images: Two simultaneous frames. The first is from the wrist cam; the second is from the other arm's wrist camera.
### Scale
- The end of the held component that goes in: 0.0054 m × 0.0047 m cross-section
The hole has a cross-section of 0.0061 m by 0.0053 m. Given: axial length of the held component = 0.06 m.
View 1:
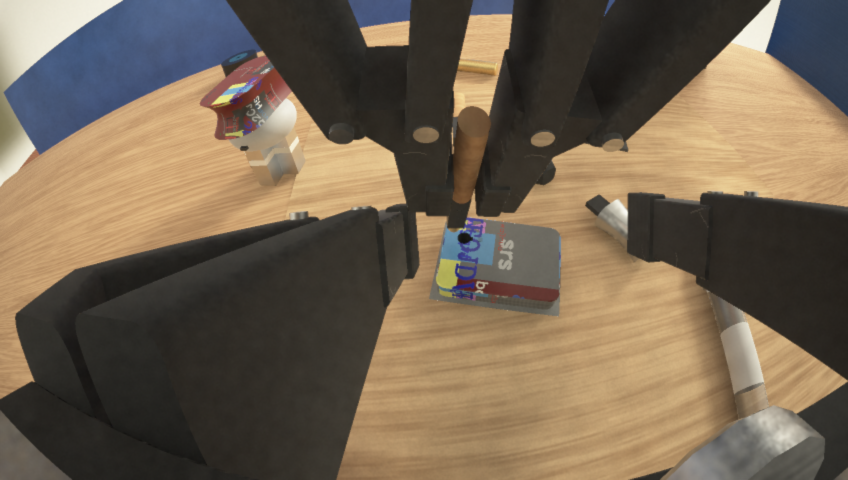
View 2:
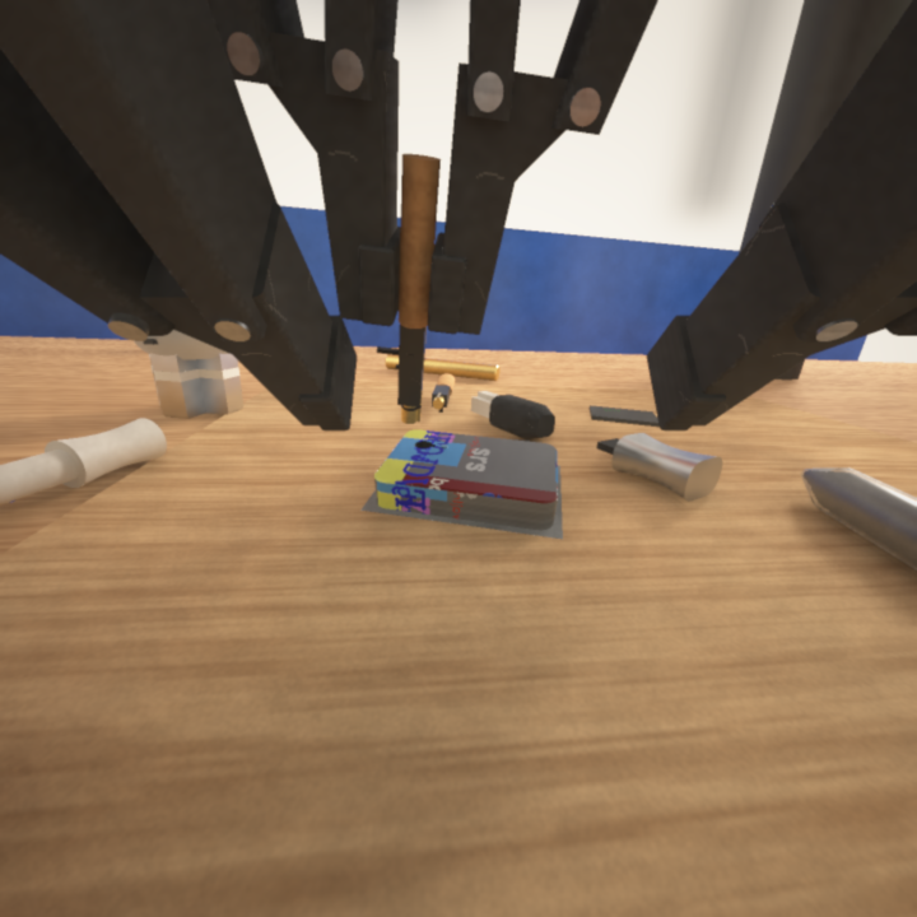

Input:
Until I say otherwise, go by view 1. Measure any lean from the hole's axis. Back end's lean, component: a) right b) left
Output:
a
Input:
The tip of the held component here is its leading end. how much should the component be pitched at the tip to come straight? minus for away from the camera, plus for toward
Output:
+12°
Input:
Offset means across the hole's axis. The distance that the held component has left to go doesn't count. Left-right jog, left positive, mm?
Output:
-4 mm
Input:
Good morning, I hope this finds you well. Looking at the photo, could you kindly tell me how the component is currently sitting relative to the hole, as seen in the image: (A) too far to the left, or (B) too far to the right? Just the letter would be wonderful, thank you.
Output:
A
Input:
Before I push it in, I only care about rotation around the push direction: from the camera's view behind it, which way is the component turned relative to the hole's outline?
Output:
Counterclockwise
